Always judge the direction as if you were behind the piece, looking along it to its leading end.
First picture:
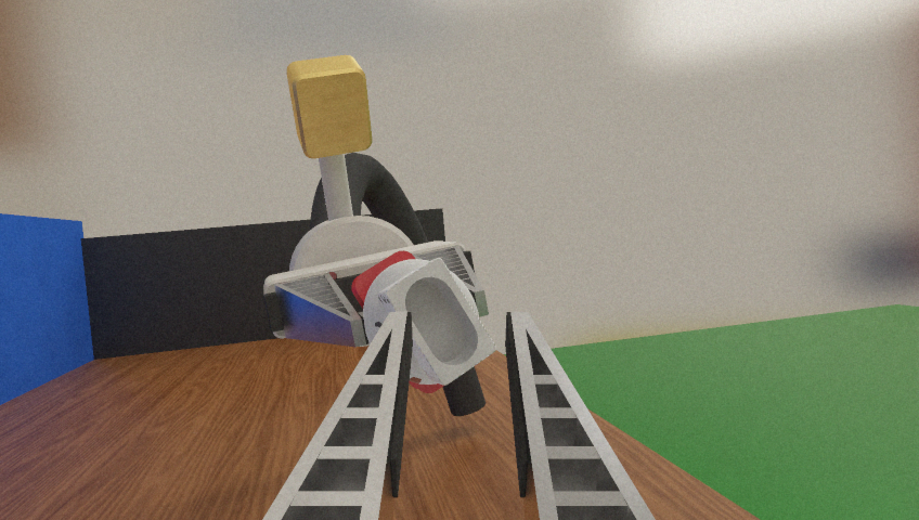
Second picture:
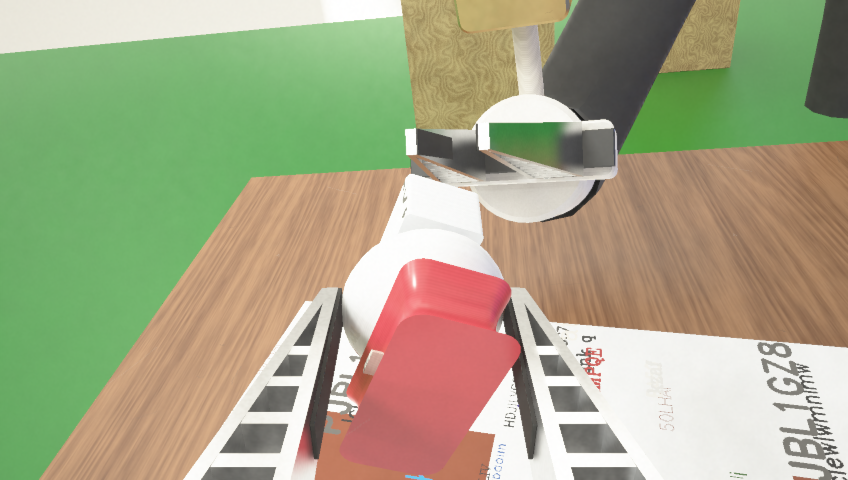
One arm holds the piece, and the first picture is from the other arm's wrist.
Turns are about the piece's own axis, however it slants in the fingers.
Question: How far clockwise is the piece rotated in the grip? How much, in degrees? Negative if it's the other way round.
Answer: +20
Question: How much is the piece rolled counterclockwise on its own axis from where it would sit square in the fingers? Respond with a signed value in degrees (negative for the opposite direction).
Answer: -20
